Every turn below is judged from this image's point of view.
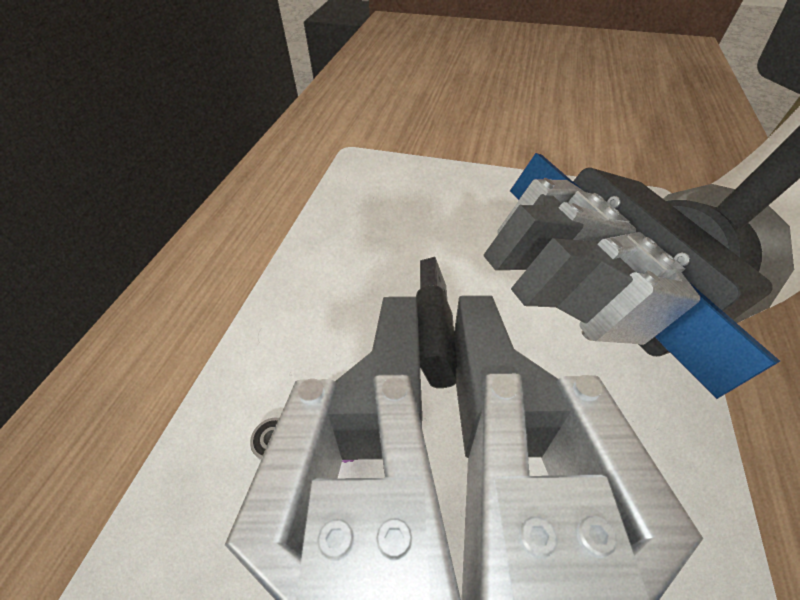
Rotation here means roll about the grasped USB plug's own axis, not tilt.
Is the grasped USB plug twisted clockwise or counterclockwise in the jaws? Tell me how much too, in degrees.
Counterclockwise, 19 degrees
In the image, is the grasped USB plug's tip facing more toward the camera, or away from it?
Away
